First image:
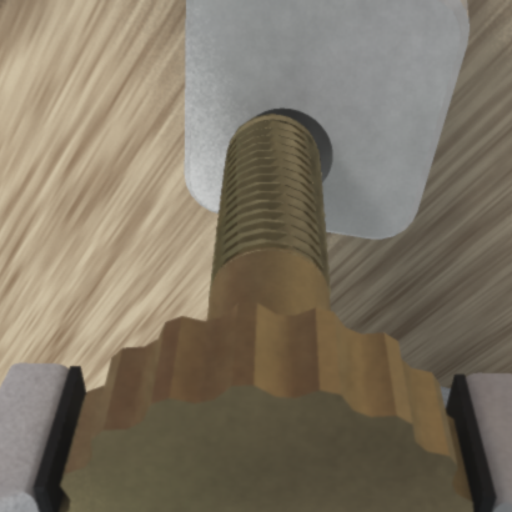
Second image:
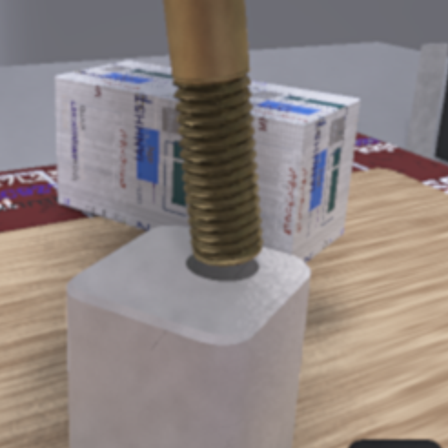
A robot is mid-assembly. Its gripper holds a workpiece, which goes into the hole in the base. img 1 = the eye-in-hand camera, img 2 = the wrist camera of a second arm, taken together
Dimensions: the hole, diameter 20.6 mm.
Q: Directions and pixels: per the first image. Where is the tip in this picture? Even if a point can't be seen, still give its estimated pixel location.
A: [272, 160]
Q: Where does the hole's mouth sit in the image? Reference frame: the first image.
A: [284, 155]
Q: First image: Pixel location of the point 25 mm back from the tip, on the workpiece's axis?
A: [271, 221]
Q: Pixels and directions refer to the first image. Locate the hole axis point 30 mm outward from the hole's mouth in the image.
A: [267, 241]
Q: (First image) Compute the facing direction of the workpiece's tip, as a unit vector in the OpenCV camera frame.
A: [0.01, -0.72, 0.69]
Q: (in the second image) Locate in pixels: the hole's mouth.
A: [222, 264]
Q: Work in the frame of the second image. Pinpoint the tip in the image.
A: [227, 250]
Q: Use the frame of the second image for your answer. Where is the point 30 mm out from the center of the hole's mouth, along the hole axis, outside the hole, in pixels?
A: [228, 162]
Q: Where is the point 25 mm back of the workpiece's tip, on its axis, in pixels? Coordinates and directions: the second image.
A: [219, 165]
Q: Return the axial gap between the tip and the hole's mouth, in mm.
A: 6
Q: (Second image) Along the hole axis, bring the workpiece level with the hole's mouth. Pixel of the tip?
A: [226, 268]
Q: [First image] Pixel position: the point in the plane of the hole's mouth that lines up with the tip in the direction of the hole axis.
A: [275, 145]
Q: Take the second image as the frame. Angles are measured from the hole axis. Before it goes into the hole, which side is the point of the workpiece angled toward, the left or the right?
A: It's angled toward the right.
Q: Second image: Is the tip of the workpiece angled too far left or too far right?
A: Too far right
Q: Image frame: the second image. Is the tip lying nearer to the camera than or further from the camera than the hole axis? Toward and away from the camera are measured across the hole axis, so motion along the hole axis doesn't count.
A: nearer
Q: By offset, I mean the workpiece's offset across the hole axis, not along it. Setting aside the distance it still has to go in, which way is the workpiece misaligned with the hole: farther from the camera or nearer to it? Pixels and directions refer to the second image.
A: Nearer
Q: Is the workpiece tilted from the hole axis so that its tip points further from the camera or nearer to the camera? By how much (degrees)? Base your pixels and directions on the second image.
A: 4° further
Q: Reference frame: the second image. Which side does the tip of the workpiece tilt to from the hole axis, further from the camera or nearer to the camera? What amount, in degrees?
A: 4° further
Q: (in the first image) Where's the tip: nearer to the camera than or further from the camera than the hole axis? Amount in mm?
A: 2 mm nearer
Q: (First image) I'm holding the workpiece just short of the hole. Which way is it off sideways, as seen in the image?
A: Left.
